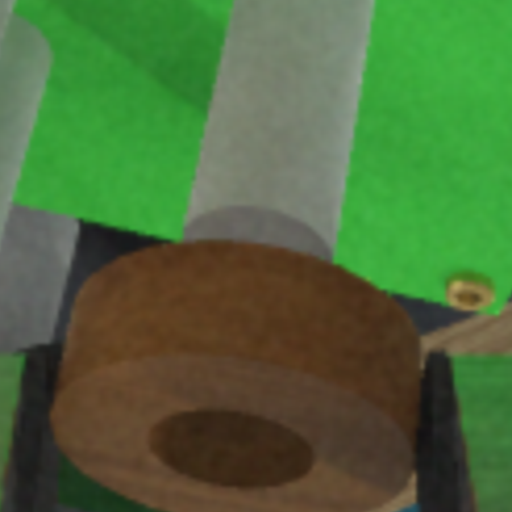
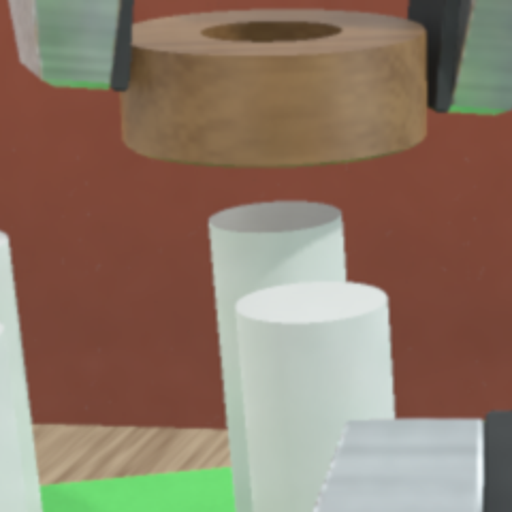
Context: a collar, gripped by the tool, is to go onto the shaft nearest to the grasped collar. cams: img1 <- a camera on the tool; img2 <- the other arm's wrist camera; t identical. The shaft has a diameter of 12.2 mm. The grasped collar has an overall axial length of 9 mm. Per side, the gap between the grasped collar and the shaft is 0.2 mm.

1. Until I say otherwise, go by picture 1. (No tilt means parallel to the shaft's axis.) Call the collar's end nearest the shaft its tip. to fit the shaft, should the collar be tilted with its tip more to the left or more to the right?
right
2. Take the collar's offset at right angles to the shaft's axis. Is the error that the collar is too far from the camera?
Yes
